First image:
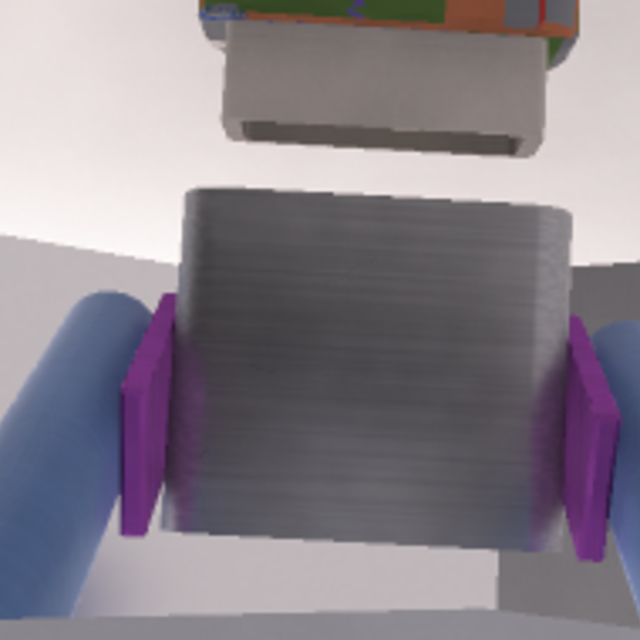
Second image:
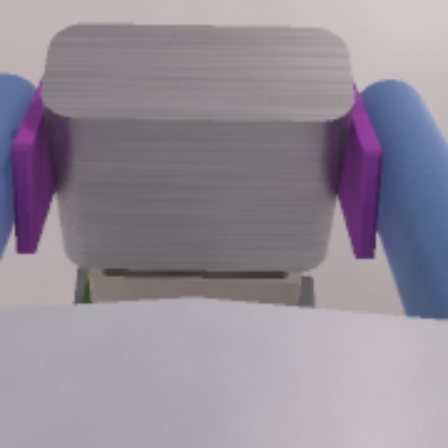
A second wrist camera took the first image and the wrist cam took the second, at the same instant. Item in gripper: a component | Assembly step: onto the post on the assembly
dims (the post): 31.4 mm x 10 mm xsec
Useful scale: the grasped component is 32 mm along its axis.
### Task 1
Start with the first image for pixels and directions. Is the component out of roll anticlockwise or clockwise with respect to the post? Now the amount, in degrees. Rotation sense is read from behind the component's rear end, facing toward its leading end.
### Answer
0.0 deg
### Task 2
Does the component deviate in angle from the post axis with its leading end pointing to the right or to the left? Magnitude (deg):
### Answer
0.0 deg
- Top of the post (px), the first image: (381, 138)
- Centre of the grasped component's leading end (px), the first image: (377, 210)
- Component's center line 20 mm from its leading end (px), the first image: (366, 413)
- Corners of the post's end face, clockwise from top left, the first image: (219, 117), (546, 136), (532, 158), (228, 141)
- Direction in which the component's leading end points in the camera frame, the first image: [0.05, -0.99, 0.14]
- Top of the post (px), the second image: (195, 252)
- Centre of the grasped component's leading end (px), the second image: (195, 223)
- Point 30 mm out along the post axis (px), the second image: (197, 119)
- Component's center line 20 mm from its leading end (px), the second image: (197, 133)
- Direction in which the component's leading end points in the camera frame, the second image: [-0.01, 0.71, 0.70]
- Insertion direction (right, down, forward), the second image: [-0.01, 0.71, 0.70]
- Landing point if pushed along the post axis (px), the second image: (195, 252)
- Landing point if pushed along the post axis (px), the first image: (381, 138)
